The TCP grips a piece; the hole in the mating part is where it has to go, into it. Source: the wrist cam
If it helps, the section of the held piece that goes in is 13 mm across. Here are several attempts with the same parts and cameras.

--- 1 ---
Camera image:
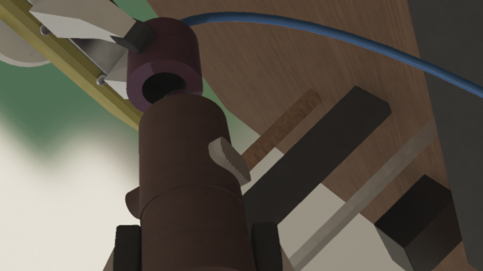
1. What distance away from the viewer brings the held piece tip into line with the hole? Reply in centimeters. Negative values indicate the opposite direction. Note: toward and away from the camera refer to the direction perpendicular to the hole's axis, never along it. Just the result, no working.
0.05
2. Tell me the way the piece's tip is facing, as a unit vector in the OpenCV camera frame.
[-0.08, -0.69, 0.72]

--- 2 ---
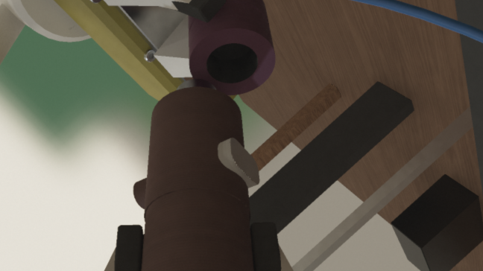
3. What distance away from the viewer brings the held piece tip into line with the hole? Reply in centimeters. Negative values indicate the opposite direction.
-1.05
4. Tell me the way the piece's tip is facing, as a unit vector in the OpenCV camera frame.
[0.01, -0.76, 0.65]

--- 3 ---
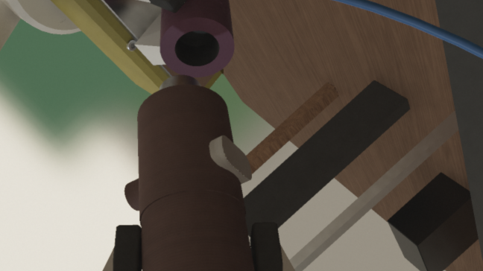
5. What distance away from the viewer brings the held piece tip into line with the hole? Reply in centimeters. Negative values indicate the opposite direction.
0.15
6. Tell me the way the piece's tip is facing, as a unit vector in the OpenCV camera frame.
[-0.08, -0.78, 0.62]

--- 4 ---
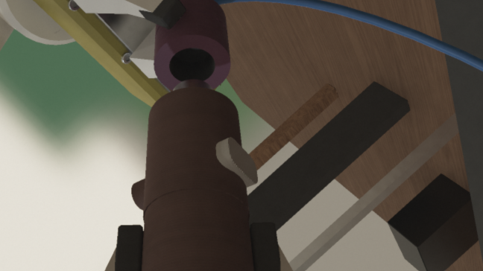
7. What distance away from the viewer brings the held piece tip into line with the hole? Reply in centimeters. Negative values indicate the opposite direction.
0.00
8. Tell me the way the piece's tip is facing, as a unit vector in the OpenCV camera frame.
[-0.01, -0.75, 0.66]

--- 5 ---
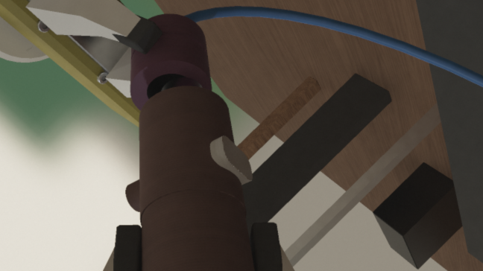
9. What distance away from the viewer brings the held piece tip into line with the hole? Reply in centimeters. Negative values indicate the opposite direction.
-0.01
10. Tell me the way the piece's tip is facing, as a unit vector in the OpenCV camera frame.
[-0.07, -0.77, 0.64]
